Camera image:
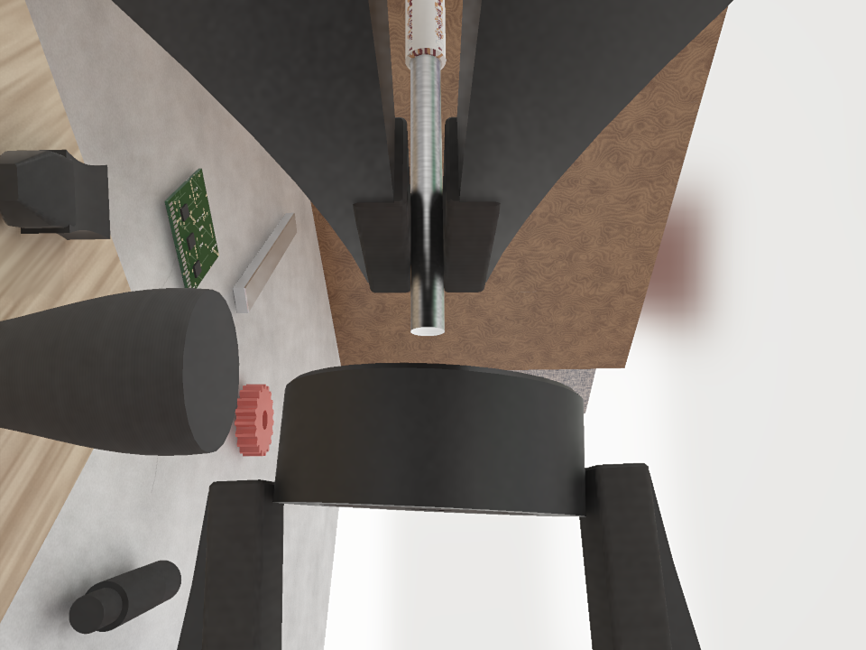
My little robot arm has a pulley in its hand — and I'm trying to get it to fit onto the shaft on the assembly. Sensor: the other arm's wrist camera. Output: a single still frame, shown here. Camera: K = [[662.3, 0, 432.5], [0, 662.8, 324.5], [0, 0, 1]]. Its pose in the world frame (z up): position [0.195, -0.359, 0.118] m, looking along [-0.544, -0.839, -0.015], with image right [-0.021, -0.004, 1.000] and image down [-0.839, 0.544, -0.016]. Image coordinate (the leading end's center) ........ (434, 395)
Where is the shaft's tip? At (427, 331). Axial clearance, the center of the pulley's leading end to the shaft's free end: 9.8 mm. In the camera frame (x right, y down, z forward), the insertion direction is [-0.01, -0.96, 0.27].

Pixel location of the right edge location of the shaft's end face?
(444, 331)
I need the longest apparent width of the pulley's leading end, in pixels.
297 px
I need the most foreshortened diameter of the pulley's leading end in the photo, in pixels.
55 px
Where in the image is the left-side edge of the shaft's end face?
(410, 331)
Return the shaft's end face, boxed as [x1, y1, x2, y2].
[410, 327, 444, 335]
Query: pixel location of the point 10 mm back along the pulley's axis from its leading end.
(431, 465)
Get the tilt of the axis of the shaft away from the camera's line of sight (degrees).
74.8°
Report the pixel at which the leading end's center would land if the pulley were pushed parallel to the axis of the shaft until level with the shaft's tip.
(433, 329)
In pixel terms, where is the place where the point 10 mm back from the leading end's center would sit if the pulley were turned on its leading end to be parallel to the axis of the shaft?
(434, 465)
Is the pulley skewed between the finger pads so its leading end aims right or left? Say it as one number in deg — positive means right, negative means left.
5.0
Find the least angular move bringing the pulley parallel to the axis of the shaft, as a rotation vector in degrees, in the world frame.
[2, 2, 1]
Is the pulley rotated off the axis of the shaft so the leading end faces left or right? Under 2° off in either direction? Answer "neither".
right
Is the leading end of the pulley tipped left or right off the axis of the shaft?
right
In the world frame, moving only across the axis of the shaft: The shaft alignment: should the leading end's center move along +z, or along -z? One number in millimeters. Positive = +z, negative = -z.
-0.9
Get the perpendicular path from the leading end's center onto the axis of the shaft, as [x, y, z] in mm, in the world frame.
[-0.7, -0.6, -0.9]
